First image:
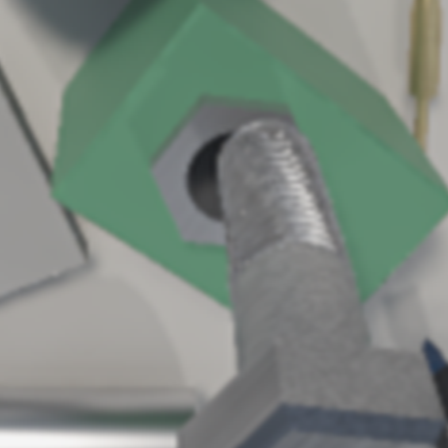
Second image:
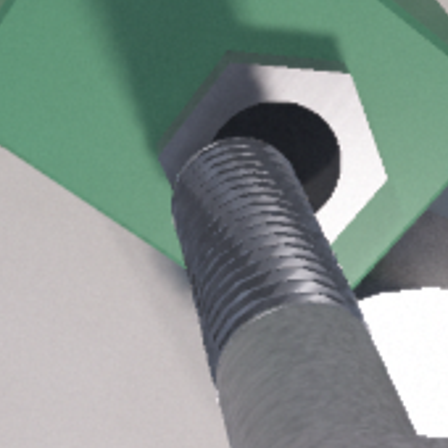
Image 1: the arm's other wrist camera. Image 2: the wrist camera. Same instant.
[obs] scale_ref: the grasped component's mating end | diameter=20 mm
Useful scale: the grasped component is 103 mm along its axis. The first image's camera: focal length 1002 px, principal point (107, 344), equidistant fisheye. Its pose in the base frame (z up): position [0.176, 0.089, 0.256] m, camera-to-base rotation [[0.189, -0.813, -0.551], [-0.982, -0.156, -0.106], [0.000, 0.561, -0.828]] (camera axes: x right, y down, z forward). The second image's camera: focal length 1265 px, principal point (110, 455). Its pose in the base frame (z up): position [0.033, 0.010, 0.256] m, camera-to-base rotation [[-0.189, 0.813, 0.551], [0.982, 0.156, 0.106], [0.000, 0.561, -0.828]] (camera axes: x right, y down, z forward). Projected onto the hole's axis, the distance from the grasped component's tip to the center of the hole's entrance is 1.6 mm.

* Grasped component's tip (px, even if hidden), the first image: (267, 164)
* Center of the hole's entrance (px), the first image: (237, 178)
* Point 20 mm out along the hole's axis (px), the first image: (249, 224)
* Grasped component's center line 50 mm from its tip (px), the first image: (292, 292)
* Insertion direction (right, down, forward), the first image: [0.00, -0.56, 0.83]
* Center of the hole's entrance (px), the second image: (272, 168)
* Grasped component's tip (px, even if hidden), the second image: (234, 197)
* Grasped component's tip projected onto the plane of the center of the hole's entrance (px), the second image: (233, 192)
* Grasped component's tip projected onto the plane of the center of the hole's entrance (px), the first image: (266, 161)
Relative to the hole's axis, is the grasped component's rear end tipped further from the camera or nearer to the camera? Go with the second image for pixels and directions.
Further
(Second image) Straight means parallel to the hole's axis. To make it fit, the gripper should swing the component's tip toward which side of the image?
Right
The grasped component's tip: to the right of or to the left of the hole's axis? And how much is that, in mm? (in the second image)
Left, 6.6 mm
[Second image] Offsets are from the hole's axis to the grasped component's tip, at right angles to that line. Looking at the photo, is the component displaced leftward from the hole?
Yes
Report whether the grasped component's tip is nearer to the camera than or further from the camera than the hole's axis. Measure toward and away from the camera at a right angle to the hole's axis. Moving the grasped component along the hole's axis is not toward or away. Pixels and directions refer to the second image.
Further
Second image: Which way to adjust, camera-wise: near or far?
Near.
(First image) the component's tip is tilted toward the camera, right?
no
